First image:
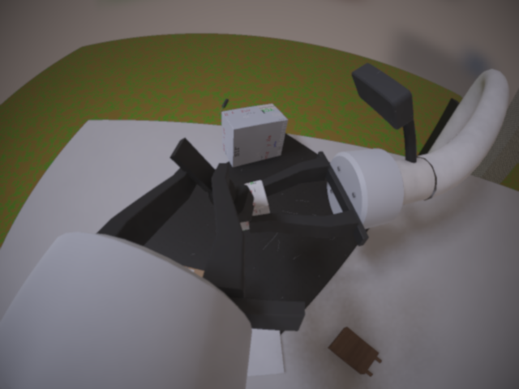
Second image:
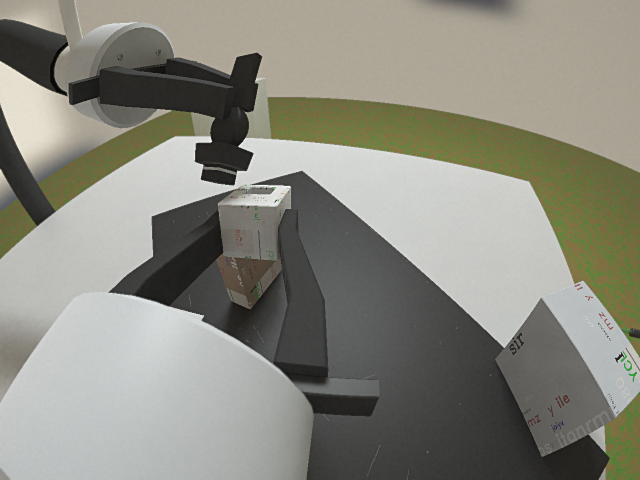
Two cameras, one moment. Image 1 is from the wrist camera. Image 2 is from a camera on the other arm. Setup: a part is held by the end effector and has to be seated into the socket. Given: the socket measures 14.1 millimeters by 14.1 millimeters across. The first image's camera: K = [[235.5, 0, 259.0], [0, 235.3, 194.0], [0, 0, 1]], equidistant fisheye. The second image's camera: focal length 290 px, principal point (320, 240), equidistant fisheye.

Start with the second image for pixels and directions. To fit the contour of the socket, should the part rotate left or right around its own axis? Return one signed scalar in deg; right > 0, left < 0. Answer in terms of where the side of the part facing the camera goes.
23
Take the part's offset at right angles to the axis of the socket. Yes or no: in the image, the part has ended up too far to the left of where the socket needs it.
Yes
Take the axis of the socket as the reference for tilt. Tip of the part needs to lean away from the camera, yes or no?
Yes
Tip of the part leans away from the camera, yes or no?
No
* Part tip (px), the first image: (245, 215)
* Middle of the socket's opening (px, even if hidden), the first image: (235, 199)
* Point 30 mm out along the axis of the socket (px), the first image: (226, 175)
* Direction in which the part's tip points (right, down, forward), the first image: [0.51, 0.58, 0.64]
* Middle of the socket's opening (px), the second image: (260, 190)
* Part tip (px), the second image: (217, 182)
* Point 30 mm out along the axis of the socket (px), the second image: (258, 133)
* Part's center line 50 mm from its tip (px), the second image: (238, 94)
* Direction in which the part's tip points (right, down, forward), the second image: [-0.19, 0.98, 0.08]
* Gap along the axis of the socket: 5.3 mm
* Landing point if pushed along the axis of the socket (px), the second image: (218, 192)
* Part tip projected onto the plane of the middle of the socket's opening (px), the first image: (247, 218)
